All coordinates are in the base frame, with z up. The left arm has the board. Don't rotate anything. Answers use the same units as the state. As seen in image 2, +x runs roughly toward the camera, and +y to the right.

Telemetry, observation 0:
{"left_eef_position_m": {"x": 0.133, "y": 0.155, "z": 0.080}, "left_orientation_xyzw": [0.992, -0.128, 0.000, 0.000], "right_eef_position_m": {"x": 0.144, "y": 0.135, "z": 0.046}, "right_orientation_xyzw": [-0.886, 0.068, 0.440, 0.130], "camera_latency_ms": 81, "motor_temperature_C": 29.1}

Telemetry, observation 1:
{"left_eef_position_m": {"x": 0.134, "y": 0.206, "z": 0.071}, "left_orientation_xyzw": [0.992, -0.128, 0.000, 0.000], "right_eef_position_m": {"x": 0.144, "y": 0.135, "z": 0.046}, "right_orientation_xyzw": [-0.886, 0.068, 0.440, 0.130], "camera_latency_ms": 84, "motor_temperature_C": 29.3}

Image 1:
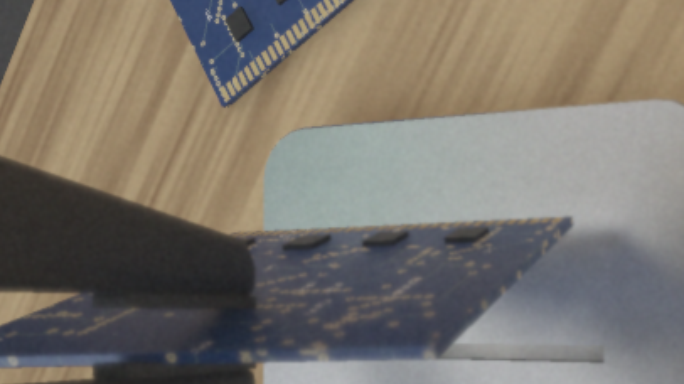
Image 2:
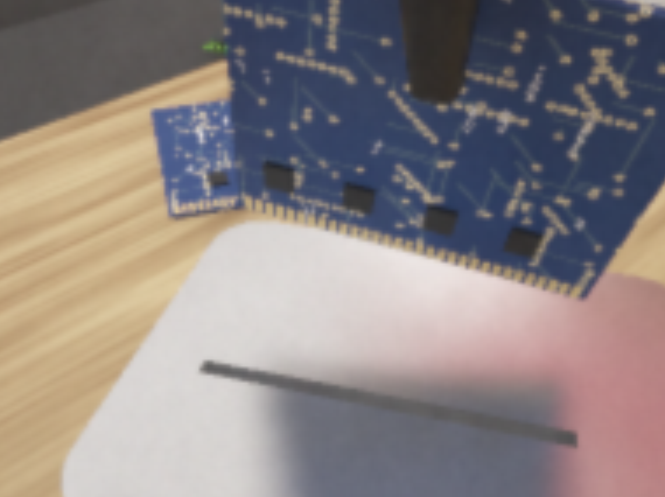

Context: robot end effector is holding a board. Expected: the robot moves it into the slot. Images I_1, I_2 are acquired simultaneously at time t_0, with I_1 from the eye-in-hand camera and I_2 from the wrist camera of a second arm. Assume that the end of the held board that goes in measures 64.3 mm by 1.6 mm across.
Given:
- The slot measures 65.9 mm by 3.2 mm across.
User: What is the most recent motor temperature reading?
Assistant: 29.3 C
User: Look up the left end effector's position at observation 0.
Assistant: {"x": 0.133, "y": 0.155, "z": 0.080}
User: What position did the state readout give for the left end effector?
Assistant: {"x": 0.134, "y": 0.206, "z": 0.071}
